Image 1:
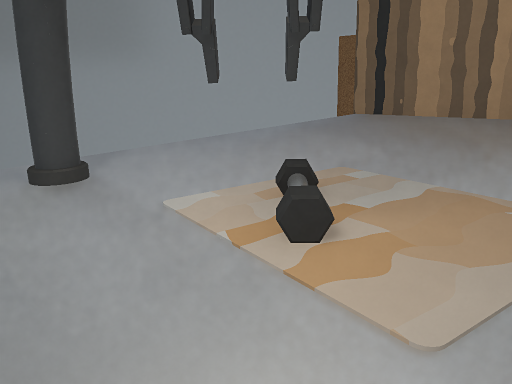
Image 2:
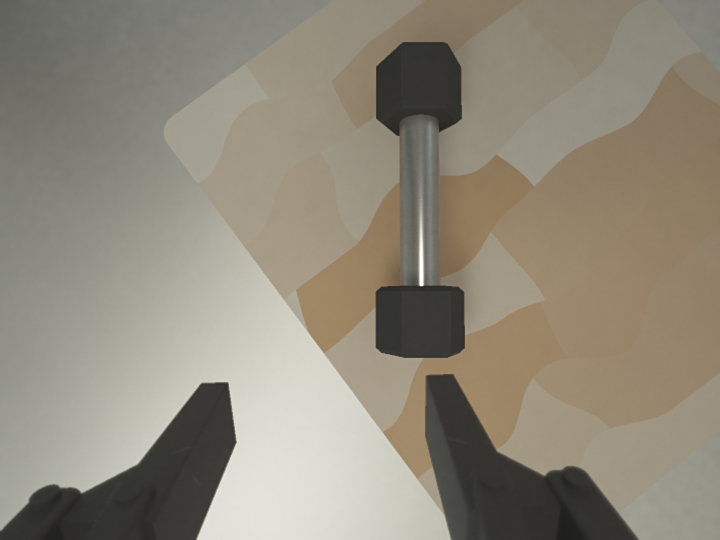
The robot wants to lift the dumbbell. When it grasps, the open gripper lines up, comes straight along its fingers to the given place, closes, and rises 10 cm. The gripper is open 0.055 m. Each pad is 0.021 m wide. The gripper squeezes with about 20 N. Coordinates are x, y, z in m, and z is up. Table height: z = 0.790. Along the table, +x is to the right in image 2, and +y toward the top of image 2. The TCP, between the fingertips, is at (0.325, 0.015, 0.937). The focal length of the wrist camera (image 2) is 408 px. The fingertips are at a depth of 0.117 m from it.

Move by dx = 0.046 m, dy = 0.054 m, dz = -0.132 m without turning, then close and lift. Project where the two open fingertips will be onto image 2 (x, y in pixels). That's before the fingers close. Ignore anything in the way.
(375, 264) and (464, 261)

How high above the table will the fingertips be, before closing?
0.015 m

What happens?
It's held firmly, and lifts cleanly.
